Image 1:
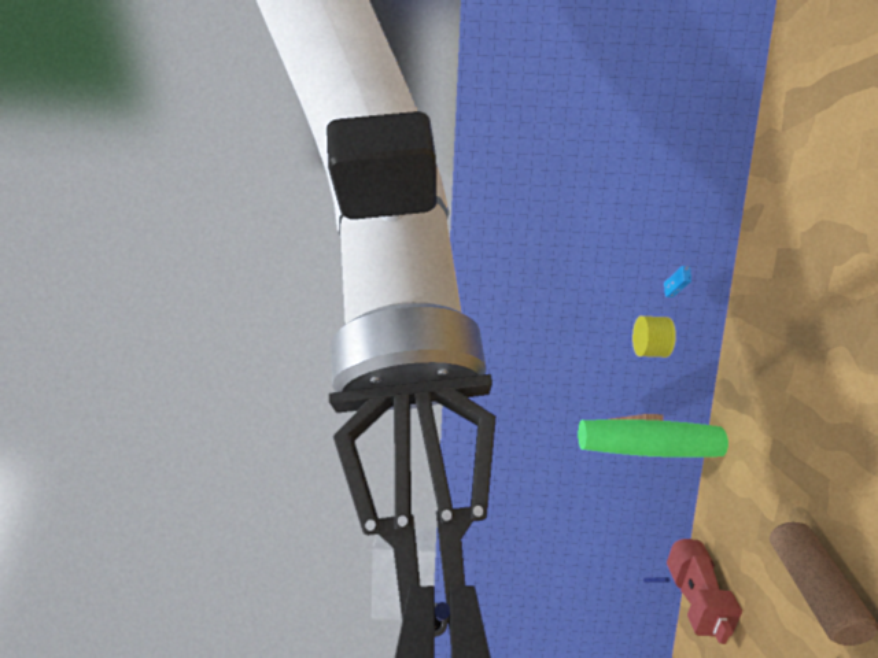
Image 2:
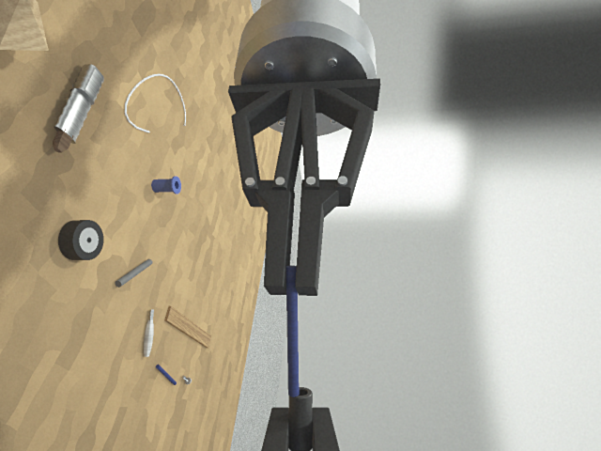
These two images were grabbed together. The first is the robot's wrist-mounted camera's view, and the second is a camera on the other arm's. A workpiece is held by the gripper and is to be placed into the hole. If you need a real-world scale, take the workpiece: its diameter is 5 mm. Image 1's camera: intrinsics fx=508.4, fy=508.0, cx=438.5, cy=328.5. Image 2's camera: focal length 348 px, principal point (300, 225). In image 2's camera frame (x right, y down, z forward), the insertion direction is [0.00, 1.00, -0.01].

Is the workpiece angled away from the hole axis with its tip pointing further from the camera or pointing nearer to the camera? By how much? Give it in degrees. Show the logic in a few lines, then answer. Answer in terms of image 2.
If it were straight, the workpiece would be seen about 65° from end-on
It's seen about 59° from end-on
Its rear end leans 65 - 59 = 6° nearer to the camera, so its tip points further from the camera
Answer: 6 deg further

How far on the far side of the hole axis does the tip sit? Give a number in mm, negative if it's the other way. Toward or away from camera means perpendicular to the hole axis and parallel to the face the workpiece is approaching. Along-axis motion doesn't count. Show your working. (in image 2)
Tip at (293, 393), hole at (300, 392)
Gap along the axis ≈ 0.4 mm
Pushed straight in, it lands at (293, 394)
Its miss has a component of 2.6 px nearer to the camera
Scale that way ≈ 1.02 px/mm
Offset = 2.6 / 1.02 = 2.5 mm
Answer: -2.5

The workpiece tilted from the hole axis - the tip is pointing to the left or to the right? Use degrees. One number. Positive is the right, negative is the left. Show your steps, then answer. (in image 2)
Tip at (293, 393)
50 mm back along its center line: (291, 286)
If it were straight, that would be at (293, 284)
The difference has a component of 1.8 px to the left
At about 2.21 px/mm, that's 1.8 / 2.21 = 0.8 mm
Its rear end leans asin(0.8 / 50) = 1° that way, so its tip points to the right
Answer: 1
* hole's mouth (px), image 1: (434, 621)
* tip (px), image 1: (441, 613)
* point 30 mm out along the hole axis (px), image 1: (433, 630)
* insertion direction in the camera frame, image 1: [0.00, 0.42, 0.91]
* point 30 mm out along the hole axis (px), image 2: (300, 327)
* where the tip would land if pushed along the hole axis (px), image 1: (441, 613)

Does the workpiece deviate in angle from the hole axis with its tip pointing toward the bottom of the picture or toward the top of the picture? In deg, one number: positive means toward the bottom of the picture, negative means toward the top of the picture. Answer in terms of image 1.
5

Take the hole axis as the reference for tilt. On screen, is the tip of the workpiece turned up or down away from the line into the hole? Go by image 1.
down
